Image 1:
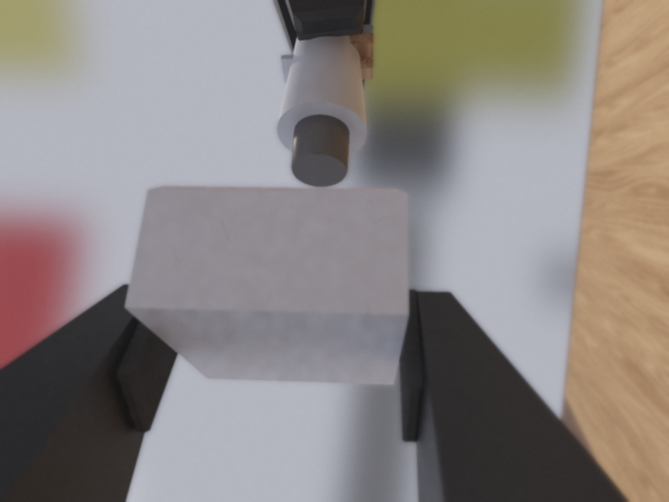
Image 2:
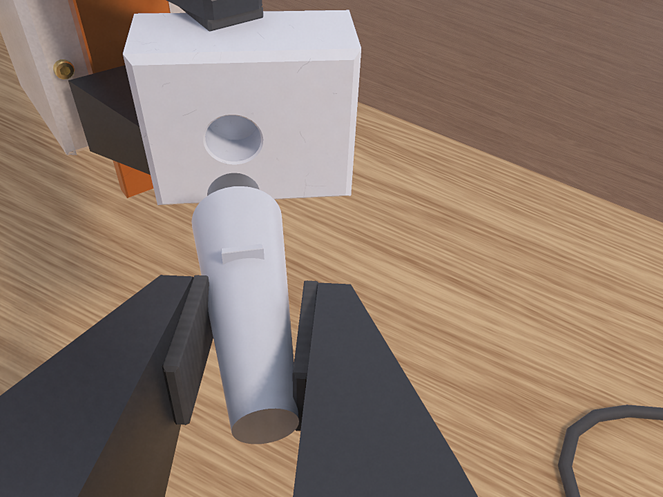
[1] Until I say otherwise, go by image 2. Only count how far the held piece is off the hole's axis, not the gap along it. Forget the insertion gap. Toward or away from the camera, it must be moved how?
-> Toward the camera
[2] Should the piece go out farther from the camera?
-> No
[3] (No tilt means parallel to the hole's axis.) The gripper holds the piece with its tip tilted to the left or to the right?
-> The tip is tilted to the left.
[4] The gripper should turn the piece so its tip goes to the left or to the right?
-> So the tip goes to the right.
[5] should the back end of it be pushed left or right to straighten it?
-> left
